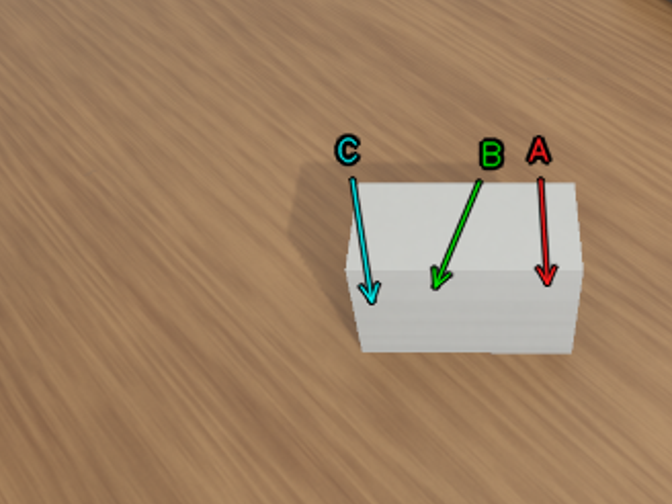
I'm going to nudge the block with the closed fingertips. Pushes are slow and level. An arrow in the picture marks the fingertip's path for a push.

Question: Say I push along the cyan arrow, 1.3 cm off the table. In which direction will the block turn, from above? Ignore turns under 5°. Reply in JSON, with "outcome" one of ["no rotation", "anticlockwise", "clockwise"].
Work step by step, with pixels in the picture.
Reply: The push goes from (352, 179) to (371, 301).
In the picture, it goes mostly down.
The center of mass is at (466, 269). Projected to the push's height, it's at (466, 276).
The push's line passes left of the center of mass.
Pushing down, left of the center of mass, turns it counterclockwise.
Answer: {"outcome": "anticlockwise"}
